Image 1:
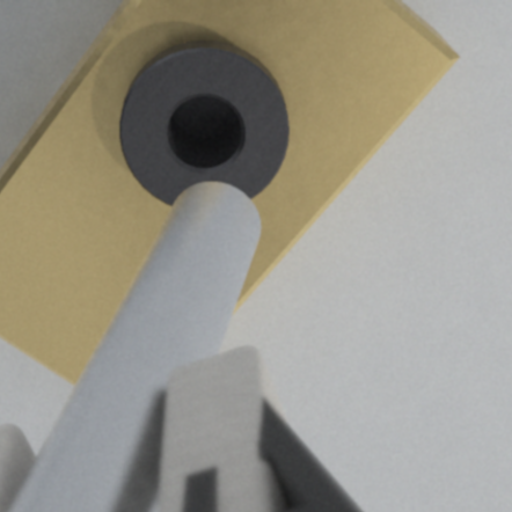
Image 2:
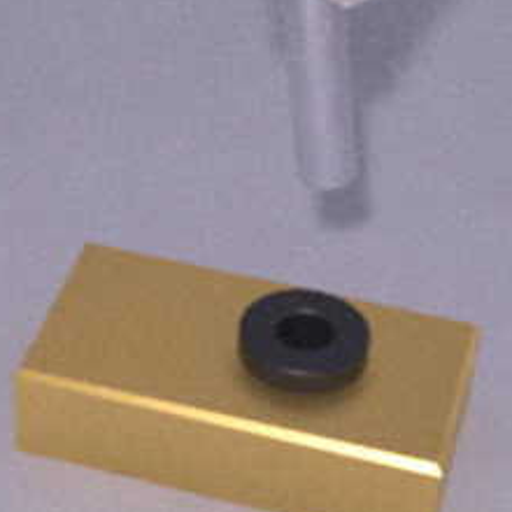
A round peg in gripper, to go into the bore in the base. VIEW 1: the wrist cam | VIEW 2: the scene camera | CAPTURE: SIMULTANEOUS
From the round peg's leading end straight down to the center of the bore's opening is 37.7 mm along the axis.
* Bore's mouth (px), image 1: (204, 134)
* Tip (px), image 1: (215, 224)
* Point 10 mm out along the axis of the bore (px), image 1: (203, 155)
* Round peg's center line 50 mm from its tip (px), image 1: (90, 504)
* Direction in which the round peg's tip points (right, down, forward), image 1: [0.19, -0.49, 0.85]
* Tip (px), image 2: (326, 175)
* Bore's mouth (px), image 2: (304, 329)
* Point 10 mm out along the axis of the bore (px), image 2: (308, 289)
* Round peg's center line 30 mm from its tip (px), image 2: (314, 22)
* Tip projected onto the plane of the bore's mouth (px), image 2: (311, 333)
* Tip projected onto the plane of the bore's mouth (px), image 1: (214, 130)
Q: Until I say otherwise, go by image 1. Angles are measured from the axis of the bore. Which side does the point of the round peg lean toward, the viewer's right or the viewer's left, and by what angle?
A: The viewer's right, 11.1°
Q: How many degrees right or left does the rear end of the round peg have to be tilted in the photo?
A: 11.1° right.
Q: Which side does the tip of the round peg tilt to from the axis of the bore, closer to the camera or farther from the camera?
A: Closer
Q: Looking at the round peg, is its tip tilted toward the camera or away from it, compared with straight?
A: toward
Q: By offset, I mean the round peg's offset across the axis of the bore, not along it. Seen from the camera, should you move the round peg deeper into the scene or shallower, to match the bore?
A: Deeper
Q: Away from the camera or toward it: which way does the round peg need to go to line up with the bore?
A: away
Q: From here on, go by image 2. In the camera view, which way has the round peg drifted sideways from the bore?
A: To the right
